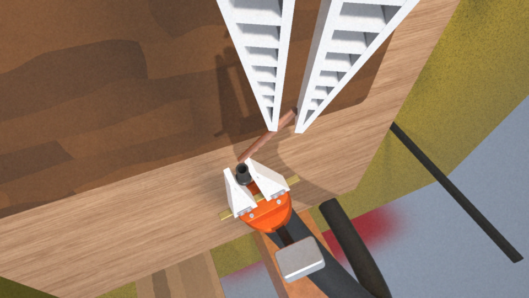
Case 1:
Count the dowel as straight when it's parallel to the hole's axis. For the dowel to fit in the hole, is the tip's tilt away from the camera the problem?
No

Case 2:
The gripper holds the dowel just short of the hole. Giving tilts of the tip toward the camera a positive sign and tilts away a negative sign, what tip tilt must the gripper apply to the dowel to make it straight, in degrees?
-2°

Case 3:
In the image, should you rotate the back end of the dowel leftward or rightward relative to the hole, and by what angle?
Leftward, 30°

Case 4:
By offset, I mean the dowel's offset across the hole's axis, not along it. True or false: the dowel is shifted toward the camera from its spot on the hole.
False

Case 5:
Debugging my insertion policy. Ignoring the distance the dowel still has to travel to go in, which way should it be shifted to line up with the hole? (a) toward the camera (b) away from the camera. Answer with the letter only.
a
